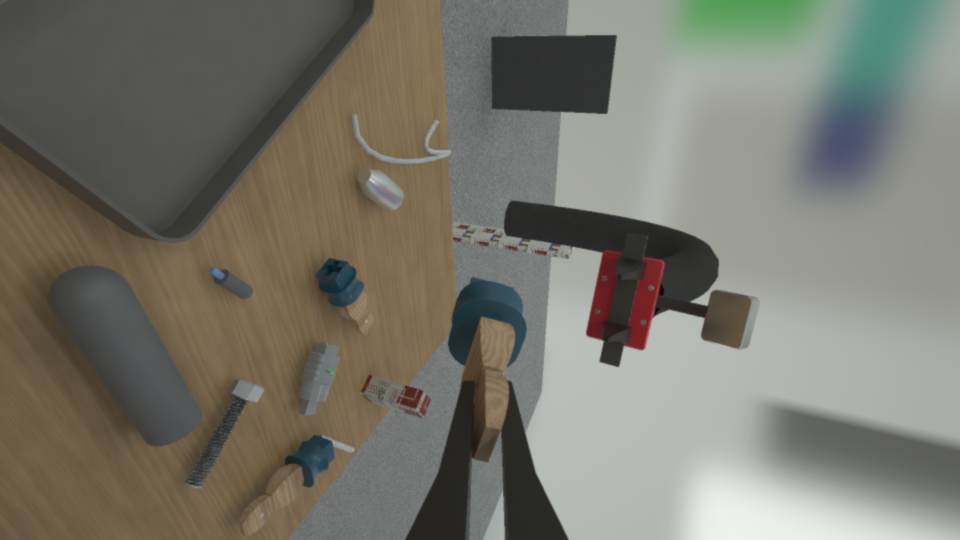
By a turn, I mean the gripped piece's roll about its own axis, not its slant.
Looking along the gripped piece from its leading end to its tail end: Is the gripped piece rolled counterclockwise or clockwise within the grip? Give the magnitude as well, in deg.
counterclockwise, 16°
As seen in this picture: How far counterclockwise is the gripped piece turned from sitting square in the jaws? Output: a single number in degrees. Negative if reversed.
-16
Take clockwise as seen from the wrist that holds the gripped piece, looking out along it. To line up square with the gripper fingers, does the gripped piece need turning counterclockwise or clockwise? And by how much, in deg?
counterclockwise, 16°
